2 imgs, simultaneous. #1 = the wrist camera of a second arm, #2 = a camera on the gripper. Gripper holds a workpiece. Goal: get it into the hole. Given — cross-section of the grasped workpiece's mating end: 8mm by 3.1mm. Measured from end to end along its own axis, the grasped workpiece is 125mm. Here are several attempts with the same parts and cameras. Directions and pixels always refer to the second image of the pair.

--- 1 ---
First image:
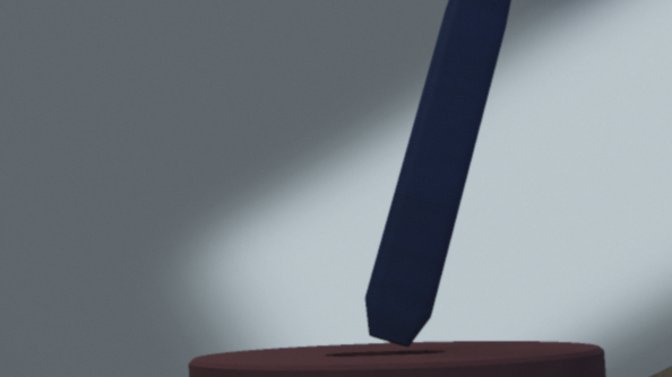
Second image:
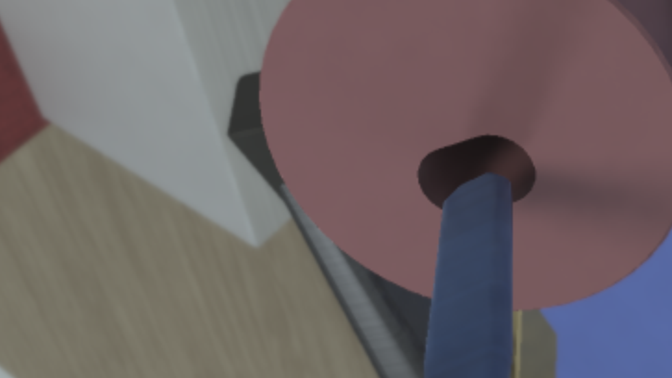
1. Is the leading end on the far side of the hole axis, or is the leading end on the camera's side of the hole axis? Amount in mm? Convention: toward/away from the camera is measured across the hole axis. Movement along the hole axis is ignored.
0 mm
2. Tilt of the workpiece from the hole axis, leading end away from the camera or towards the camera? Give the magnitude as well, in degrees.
Away, 19°
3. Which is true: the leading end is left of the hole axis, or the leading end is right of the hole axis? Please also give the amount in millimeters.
Right, 1 mm
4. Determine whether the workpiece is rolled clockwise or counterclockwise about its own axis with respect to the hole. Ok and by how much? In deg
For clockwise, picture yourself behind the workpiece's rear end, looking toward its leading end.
Counterclockwise, 1°
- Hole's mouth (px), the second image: (475, 175)
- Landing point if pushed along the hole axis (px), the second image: (481, 178)

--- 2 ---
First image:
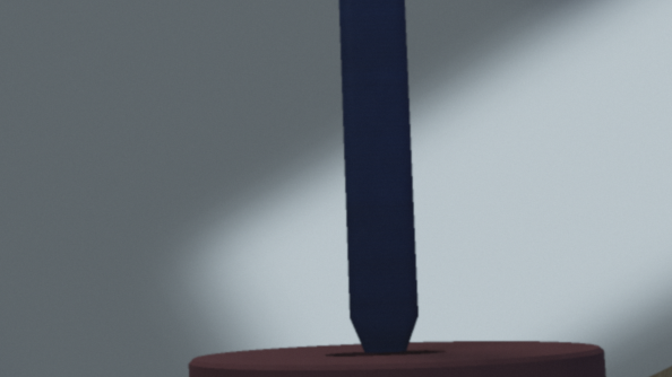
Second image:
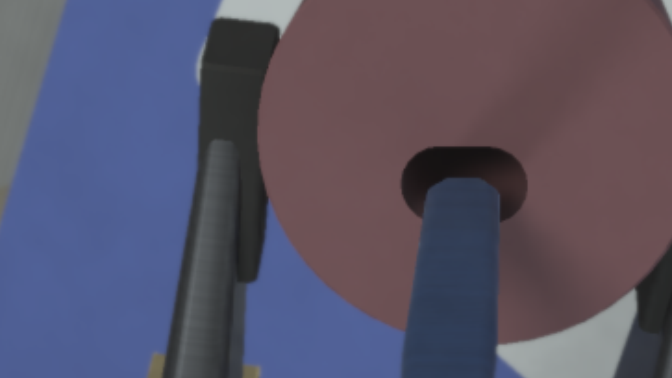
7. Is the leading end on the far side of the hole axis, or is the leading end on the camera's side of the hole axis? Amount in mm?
0 mm
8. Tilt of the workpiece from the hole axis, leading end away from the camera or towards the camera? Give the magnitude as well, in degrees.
0°
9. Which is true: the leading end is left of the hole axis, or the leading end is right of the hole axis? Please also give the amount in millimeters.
0 mm
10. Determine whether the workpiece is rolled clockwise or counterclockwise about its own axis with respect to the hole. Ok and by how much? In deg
0°
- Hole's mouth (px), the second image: (464, 185)
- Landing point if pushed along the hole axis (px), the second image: (464, 185)

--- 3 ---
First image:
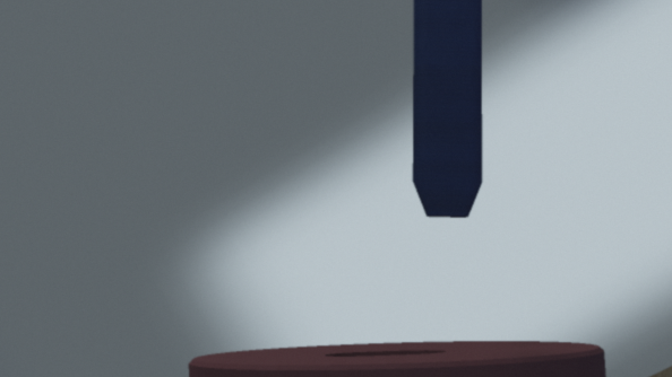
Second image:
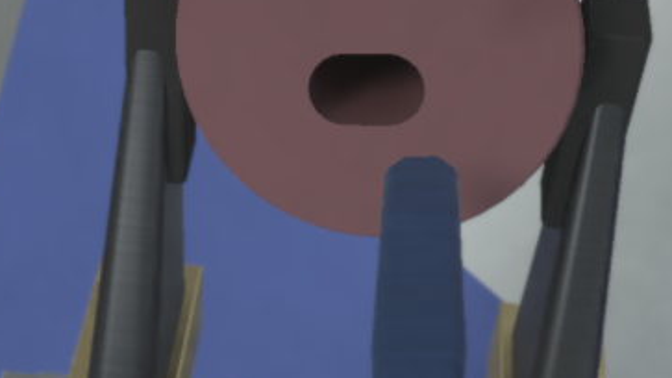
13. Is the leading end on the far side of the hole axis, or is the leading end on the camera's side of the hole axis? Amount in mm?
Far side, 2 mm
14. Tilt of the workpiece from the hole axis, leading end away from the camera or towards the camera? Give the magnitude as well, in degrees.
Away, 1°
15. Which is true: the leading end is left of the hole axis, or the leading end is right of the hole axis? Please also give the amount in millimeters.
Right, 8 mm
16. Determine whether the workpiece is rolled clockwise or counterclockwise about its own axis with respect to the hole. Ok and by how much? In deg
0°
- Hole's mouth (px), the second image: (366, 89)
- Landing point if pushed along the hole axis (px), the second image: (428, 116)

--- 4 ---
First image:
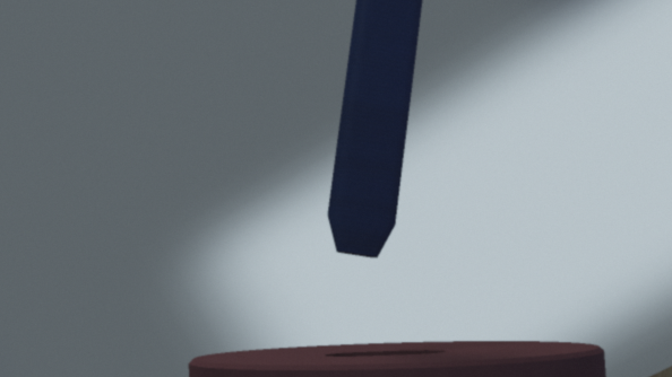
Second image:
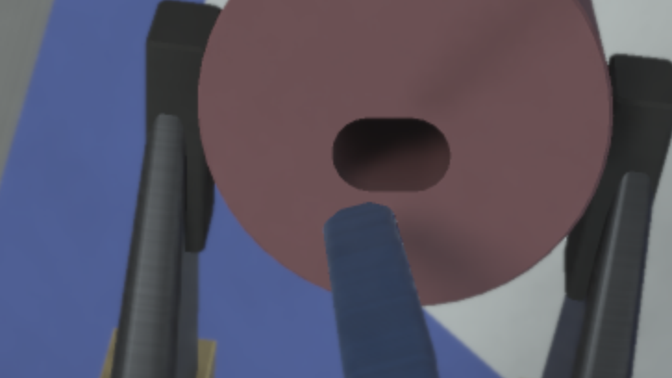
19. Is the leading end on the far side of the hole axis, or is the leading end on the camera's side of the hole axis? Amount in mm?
Far side, 4 mm
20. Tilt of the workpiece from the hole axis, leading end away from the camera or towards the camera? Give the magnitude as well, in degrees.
Away, 5°
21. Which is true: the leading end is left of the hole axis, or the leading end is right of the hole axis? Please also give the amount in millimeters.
Left, 2 mm
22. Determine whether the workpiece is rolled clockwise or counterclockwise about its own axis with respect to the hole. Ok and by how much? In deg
Counterclockwise, 13°
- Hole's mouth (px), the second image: (390, 155)
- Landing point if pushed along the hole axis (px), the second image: (365, 180)

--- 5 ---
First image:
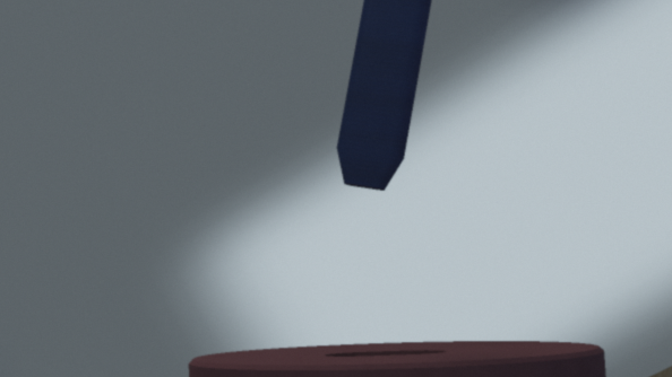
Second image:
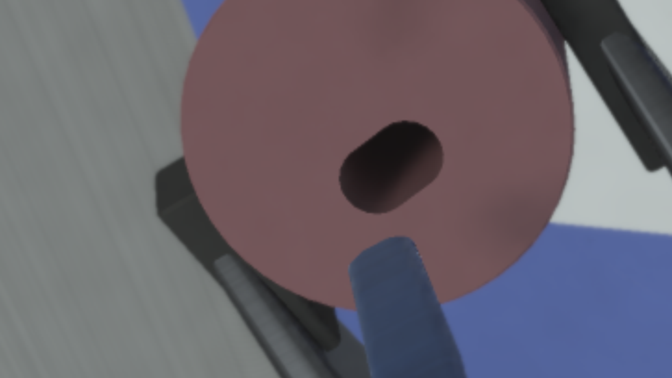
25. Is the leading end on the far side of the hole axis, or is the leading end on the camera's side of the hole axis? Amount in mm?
Far side, 3 mm
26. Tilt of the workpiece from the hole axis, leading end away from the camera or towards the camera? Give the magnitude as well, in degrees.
Away, 10°
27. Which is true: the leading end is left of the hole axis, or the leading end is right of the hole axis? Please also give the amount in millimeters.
Right, 1 mm
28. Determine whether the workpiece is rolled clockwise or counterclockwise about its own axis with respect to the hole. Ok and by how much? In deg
Clockwise, 13°
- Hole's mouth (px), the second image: (391, 167)
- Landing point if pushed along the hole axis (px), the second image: (392, 192)

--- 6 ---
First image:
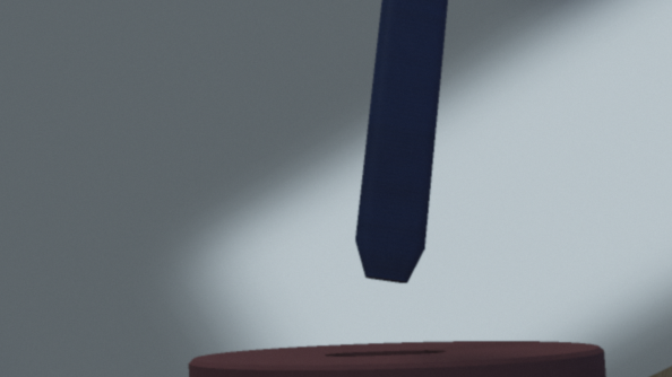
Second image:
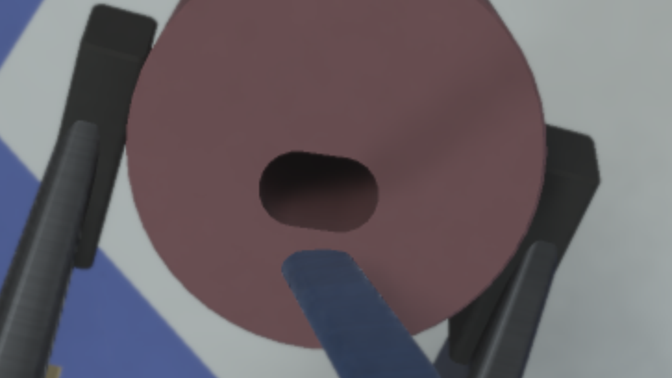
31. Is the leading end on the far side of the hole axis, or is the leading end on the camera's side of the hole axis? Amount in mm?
Far side, 5 mm
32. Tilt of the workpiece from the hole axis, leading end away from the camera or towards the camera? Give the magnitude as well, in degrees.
Away, 5°
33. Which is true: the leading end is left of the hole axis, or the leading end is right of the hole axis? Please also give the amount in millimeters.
Left, 1 mm
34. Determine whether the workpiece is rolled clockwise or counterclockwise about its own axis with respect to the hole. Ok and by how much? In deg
Counterclockwise, 10°
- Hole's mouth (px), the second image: (318, 192)
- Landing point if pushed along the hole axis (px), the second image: (312, 234)
